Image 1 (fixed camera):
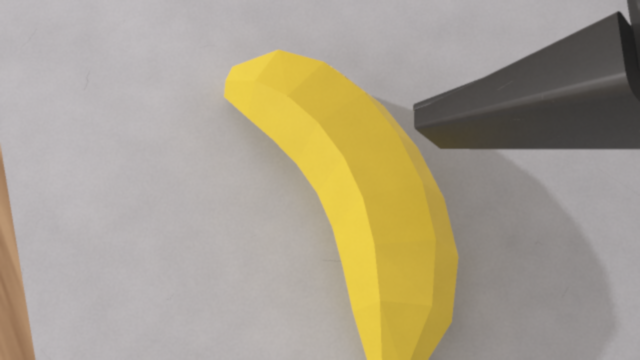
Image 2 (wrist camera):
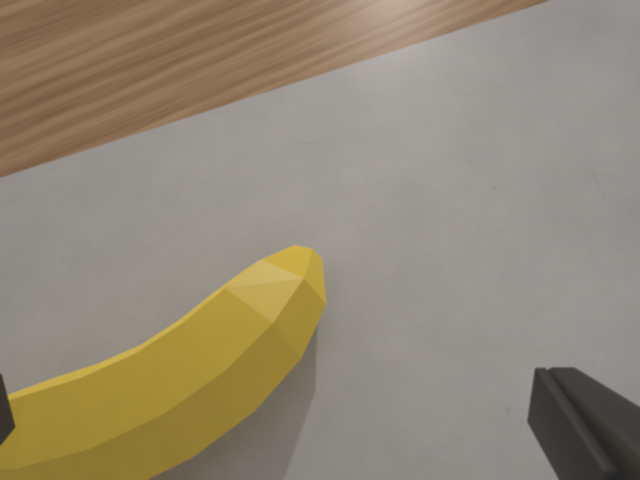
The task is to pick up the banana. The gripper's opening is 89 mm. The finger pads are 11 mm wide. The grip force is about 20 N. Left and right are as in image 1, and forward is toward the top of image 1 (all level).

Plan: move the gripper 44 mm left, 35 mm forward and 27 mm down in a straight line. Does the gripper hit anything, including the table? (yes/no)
no
